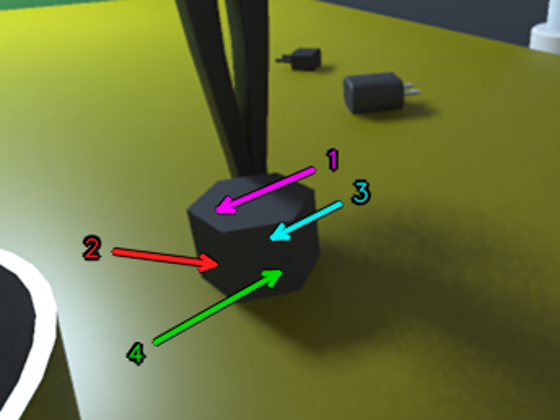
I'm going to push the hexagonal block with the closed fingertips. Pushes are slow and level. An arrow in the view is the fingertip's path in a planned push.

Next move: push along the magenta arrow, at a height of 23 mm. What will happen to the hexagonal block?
It slides, and turns counterclockwise by about 45° (seen from above).

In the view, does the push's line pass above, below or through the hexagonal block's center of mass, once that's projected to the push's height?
Above it

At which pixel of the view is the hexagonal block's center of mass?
(257, 233)

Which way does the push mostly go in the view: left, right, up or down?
left
